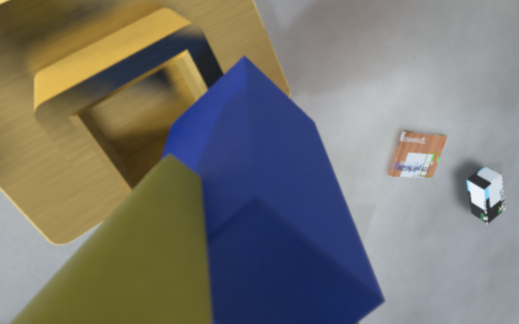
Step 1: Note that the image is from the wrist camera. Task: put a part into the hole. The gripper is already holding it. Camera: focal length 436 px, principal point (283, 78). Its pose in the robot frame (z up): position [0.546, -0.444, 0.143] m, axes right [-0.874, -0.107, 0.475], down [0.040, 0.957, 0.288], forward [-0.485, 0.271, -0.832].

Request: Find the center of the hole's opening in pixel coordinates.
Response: (160, 130)
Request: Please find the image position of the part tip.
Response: (244, 122)
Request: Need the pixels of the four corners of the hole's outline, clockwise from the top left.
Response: (78, 117), (184, 58), (228, 141), (138, 200)
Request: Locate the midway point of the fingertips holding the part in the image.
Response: (250, 228)
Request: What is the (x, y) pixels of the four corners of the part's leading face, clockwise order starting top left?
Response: (174, 123), (244, 57), (311, 121), (244, 180)
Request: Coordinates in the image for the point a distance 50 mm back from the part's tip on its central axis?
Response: (251, 261)
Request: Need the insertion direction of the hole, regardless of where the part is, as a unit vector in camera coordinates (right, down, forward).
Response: [-0.47, -0.29, 0.83]
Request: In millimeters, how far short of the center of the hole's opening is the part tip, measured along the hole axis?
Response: 11.7 mm
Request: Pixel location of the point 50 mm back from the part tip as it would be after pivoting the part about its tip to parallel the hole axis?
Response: (362, 231)
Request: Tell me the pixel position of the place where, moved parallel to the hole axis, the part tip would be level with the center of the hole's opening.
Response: (227, 107)
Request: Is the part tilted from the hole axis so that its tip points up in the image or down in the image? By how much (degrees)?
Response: up, 1°
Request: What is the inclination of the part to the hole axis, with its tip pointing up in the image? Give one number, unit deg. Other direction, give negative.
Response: 1
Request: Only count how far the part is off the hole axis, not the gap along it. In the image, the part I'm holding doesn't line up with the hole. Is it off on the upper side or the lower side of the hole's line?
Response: upper
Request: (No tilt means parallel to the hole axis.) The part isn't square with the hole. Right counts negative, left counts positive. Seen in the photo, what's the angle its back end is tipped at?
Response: 22°
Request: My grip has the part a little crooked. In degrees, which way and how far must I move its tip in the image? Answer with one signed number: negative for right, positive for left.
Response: 22°
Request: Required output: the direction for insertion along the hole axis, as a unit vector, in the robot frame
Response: [0.00, 0.00, -1.00]
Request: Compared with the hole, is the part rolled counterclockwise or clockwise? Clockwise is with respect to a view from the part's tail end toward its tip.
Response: counterclockwise
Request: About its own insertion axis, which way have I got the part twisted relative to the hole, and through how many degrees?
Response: Counterclockwise, through 21 degrees.
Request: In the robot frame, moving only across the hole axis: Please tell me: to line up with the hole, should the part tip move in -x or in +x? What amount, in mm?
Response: +x, 19.0 mm
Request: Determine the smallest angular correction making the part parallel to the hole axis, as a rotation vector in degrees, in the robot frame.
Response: [4, -22, 0]
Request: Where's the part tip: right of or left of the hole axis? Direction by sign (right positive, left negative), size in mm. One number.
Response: 19.5
